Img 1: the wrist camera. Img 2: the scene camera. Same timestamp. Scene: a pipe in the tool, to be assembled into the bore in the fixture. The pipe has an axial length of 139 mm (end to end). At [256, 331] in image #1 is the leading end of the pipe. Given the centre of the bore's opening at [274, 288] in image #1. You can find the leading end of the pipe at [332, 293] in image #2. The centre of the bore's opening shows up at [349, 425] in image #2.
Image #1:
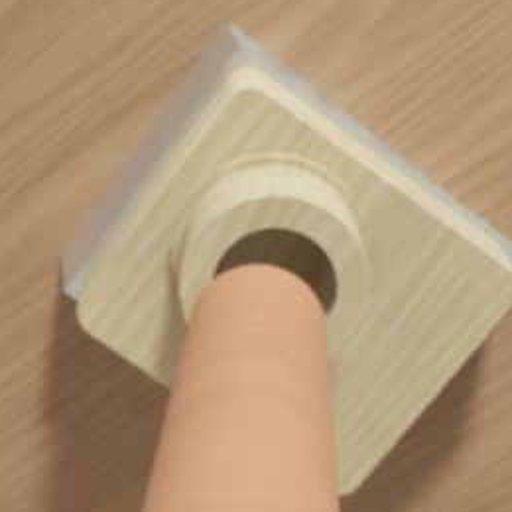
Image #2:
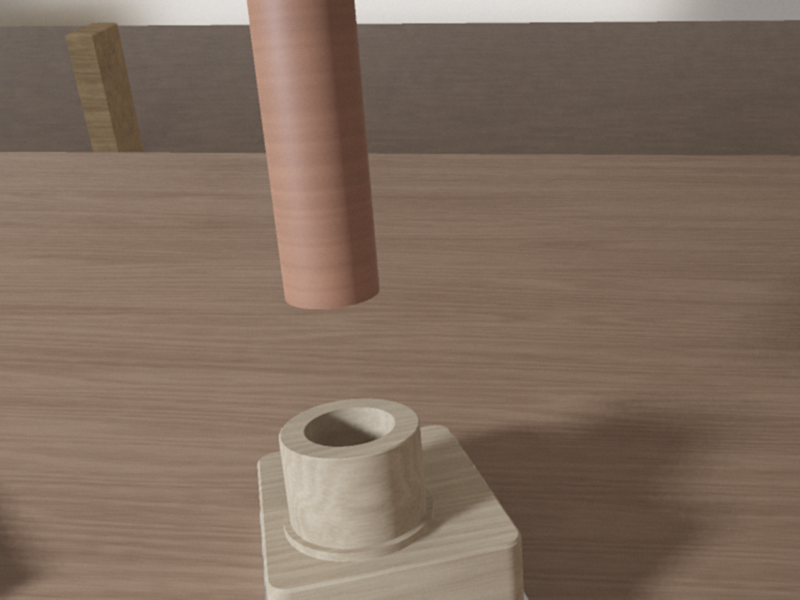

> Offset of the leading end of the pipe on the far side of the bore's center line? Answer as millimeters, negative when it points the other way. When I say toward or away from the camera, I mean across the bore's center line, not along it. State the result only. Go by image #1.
-5
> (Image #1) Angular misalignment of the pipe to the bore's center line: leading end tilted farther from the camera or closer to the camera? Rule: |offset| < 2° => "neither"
Farther
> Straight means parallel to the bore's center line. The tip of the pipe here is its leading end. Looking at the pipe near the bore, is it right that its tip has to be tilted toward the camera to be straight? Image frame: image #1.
Yes
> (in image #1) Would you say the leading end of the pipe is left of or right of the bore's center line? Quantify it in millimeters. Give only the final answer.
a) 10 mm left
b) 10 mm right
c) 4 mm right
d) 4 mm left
d
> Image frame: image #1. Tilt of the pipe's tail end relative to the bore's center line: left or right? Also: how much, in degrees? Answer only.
Left, 3°
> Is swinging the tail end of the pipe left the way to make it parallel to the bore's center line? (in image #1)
No
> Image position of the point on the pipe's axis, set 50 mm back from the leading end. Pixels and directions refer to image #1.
[248, 434]
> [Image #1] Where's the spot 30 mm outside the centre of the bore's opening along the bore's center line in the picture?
[280, 338]
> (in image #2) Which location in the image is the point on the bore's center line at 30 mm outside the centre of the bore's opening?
[338, 323]
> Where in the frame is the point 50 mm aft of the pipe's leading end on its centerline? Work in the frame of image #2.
[310, 90]
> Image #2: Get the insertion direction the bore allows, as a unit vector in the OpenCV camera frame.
[0.08, 0.96, 0.26]
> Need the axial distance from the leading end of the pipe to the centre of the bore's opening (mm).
40 mm
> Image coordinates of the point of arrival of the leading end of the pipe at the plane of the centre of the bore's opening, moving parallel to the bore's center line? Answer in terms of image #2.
[348, 436]
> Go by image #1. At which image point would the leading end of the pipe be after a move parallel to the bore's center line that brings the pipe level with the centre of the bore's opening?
[252, 266]
